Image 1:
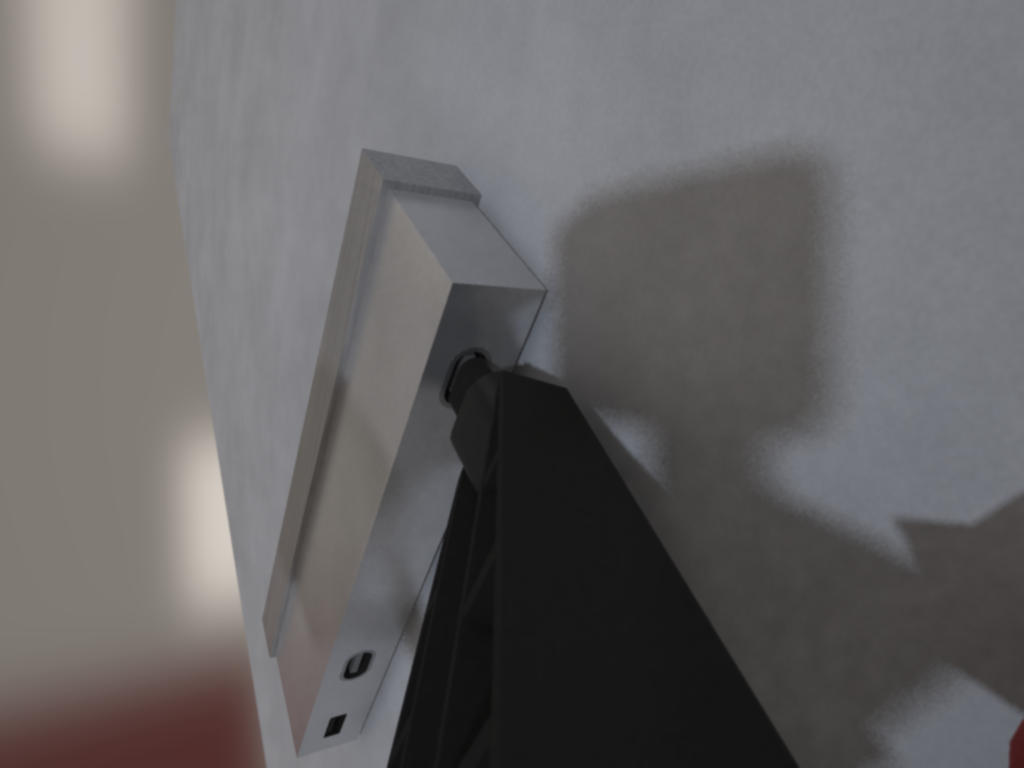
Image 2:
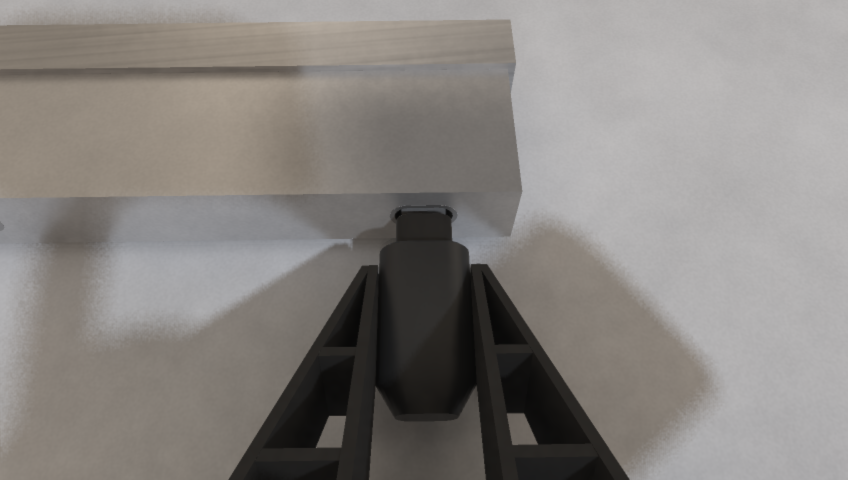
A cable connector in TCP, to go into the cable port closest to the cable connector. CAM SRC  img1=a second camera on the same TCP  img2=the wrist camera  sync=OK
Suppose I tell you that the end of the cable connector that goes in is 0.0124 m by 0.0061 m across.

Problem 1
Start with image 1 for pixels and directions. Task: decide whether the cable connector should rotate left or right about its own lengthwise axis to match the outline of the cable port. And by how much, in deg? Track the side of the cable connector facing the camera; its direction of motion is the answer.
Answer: 0 degrees

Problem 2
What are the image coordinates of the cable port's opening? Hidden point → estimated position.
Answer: (465, 378)

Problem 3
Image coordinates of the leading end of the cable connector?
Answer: (467, 382)

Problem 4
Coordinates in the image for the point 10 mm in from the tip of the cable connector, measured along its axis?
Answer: (488, 416)

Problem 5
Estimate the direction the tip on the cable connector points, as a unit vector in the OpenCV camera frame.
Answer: [-0.42, -0.63, 0.65]

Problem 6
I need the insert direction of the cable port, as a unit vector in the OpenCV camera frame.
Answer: [-0.42, -0.63, 0.65]

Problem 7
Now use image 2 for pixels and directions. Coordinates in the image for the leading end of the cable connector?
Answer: (423, 220)

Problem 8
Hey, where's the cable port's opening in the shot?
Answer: (423, 215)

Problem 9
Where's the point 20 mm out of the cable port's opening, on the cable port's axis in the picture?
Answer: (424, 298)

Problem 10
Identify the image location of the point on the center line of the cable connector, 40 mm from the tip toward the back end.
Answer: (426, 401)

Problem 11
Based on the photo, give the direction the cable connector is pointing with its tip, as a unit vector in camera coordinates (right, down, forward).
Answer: [-0.01, -0.87, 0.49]

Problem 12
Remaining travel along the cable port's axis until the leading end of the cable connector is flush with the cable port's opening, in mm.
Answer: 1.0 mm

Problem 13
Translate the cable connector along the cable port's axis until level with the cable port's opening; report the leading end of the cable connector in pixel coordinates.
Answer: (423, 216)

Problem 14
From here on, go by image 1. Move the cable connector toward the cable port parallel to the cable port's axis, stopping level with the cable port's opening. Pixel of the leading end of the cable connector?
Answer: (465, 378)

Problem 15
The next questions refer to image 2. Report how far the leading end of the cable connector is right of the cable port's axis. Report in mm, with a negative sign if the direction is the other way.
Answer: 0.0
